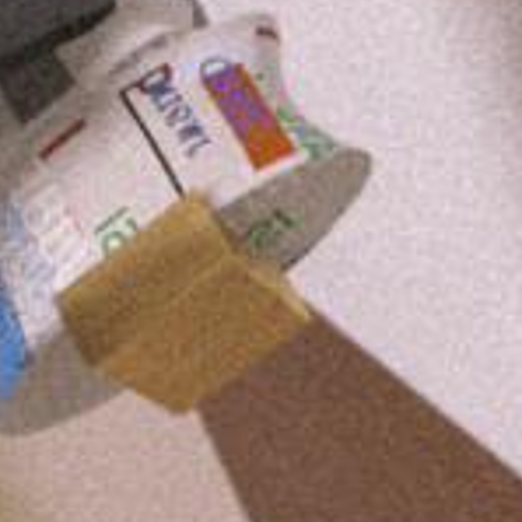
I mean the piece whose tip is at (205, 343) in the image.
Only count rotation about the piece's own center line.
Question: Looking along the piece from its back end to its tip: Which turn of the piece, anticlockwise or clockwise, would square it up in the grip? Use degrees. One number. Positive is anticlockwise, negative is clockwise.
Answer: +20
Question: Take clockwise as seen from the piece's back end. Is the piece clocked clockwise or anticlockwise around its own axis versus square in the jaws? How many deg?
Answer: 20° clockwise
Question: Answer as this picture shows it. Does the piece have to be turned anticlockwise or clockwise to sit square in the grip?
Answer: clockwise
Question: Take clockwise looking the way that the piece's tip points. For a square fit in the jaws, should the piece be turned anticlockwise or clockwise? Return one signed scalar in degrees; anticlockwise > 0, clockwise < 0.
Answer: +20
